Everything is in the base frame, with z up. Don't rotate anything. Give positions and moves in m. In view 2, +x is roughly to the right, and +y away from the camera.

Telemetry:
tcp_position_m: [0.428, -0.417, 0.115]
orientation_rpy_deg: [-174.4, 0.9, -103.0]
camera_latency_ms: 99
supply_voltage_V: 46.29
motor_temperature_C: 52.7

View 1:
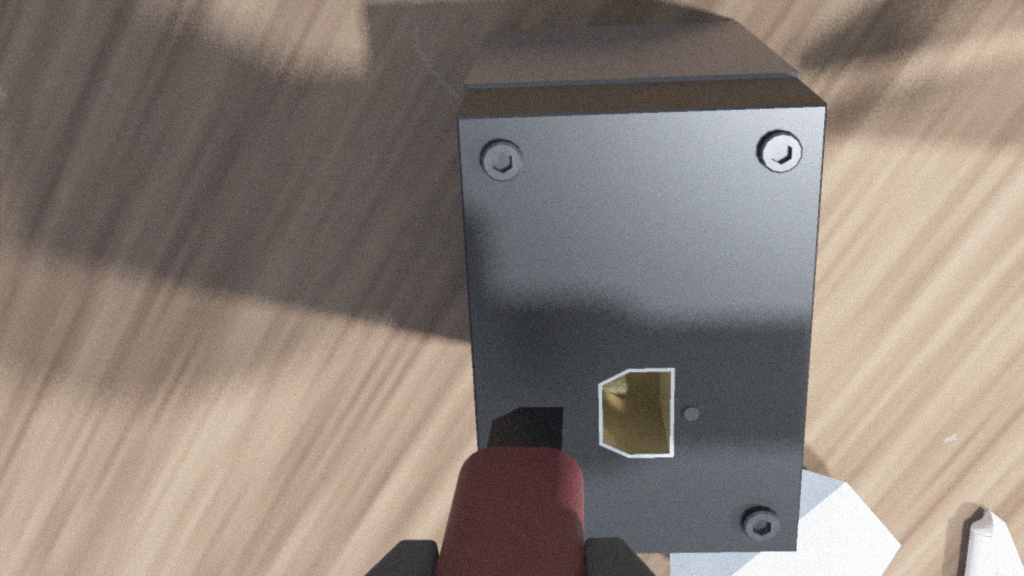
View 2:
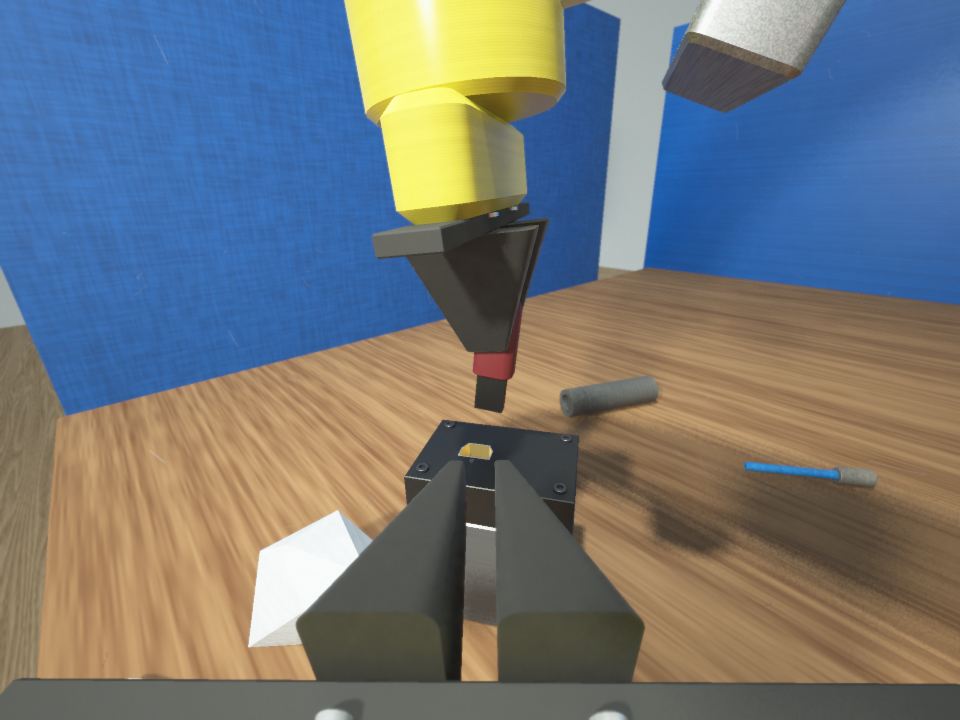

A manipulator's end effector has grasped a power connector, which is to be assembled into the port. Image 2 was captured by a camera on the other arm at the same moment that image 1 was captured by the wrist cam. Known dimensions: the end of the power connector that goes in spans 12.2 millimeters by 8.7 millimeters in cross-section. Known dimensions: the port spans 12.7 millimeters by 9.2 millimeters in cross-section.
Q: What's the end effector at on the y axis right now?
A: -0.417
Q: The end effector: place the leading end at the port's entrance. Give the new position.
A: [0.422, -0.430, 0.101]
